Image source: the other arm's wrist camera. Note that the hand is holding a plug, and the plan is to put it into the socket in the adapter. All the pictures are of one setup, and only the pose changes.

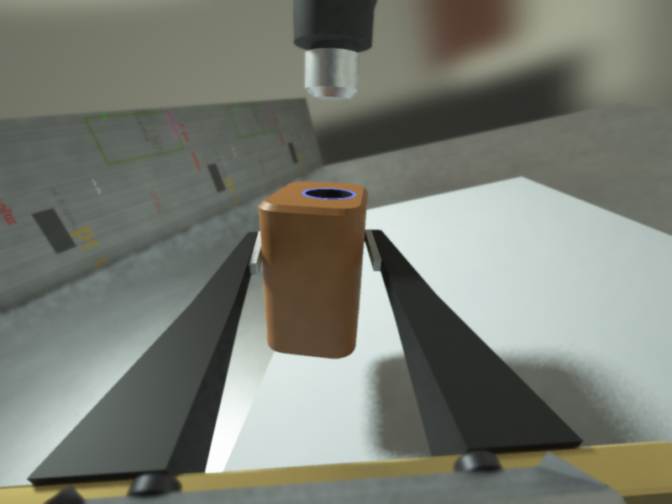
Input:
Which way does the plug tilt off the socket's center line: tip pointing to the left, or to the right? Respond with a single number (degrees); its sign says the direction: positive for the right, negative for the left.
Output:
0
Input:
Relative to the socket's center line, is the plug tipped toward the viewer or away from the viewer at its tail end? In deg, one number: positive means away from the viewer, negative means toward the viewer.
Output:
0
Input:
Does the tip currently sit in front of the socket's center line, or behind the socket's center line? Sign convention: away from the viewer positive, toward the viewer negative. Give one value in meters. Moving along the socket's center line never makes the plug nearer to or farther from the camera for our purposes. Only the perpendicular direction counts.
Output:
0.000
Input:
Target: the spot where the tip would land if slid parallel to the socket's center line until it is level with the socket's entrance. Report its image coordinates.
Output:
(329, 193)
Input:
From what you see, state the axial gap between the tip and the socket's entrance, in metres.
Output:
0.030 m

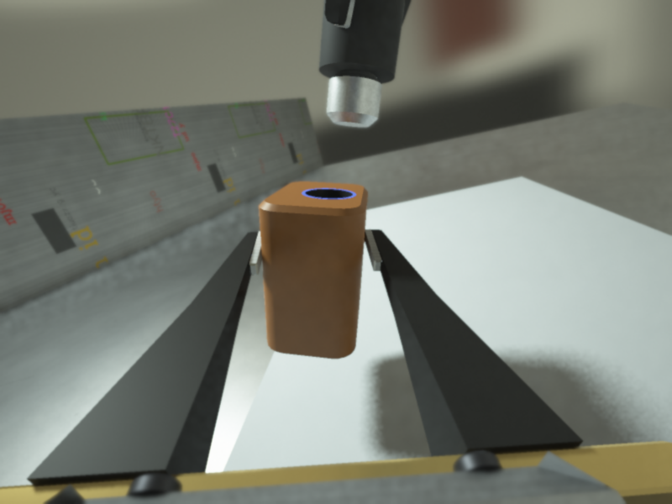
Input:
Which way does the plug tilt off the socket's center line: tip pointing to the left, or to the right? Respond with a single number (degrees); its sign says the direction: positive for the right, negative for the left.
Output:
-4
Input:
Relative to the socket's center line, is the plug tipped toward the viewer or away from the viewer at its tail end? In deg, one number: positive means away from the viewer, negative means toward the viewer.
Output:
5
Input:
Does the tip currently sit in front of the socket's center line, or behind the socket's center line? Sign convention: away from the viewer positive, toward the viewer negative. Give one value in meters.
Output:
-0.001
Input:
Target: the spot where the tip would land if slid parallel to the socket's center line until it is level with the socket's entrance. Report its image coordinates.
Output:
(347, 195)
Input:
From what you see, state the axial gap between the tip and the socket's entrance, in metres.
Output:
0.022 m

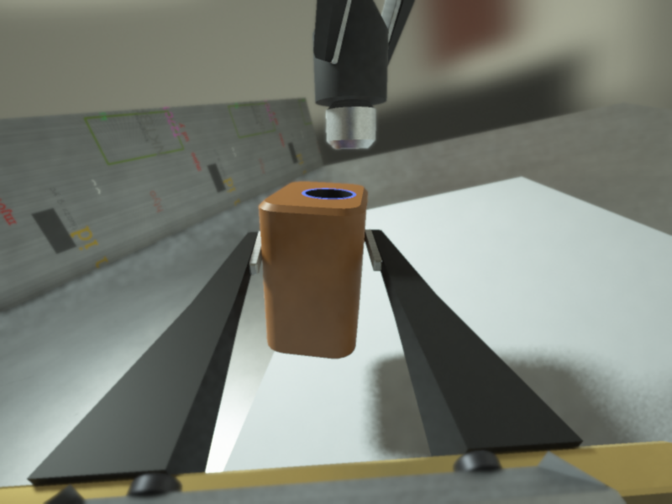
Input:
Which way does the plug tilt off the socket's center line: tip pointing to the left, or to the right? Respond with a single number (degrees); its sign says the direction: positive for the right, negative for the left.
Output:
3
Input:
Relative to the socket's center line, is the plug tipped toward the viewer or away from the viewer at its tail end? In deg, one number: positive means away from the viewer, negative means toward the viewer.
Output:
4
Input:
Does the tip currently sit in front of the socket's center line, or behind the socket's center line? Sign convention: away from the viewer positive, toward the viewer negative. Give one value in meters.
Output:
0.002
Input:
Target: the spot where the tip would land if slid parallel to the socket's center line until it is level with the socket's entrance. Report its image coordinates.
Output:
(348, 193)
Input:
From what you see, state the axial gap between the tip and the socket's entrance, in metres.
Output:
0.015 m

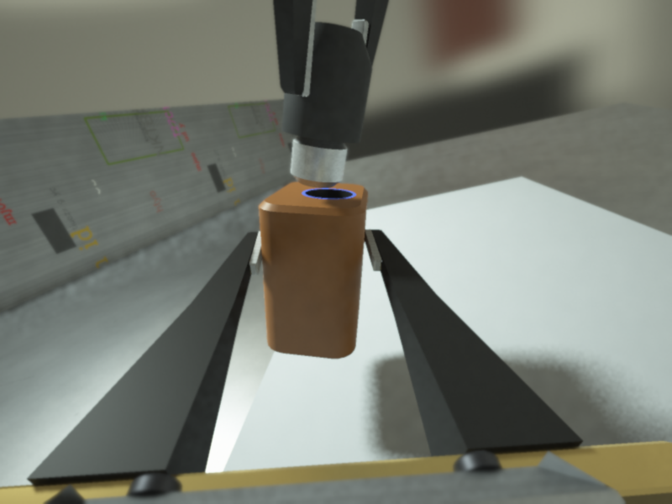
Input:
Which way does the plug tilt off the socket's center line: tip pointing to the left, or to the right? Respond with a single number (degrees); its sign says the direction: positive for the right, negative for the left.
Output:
-6
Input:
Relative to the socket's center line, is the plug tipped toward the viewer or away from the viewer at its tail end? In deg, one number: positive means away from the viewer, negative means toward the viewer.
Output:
-4
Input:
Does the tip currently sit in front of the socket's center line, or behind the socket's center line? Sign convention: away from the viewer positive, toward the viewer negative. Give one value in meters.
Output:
-0.009
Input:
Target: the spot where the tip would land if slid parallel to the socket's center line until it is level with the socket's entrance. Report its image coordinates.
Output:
(315, 199)
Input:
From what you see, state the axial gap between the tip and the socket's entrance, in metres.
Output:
0.005 m
